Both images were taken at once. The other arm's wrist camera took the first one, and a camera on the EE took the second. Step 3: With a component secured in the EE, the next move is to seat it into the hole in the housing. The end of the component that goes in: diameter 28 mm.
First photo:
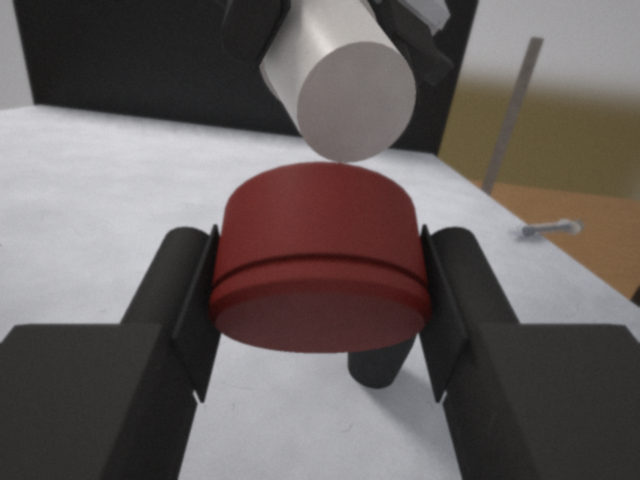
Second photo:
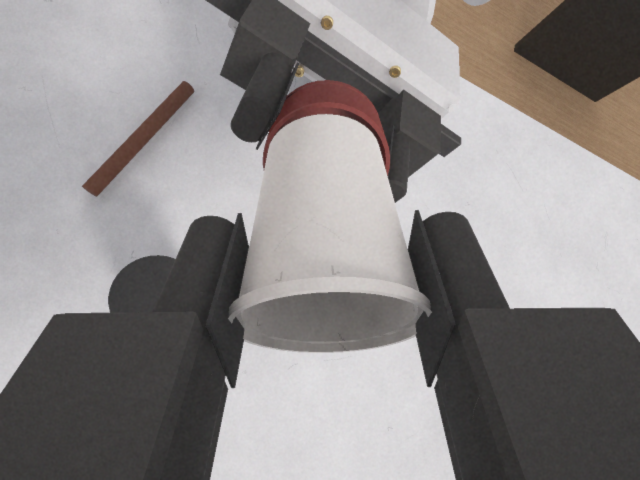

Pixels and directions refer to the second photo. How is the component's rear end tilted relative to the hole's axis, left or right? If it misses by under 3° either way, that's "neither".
neither

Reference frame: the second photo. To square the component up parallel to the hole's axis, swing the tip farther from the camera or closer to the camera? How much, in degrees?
farther, 20°

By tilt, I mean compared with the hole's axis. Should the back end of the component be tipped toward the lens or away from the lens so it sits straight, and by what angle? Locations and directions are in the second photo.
Toward the lens, 20°

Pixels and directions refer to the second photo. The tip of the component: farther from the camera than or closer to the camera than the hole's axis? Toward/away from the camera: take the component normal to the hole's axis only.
closer
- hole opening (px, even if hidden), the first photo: (320, 224)
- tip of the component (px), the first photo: (357, 109)
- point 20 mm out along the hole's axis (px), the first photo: (320, 157)
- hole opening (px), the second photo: (326, 167)
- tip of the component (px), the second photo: (323, 159)
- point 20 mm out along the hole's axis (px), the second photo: (326, 200)
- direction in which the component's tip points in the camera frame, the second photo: [-0.02, -0.86, 0.51]
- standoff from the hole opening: 24 mm
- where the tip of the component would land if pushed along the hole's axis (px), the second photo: (323, 123)
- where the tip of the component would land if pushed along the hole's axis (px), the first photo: (363, 191)
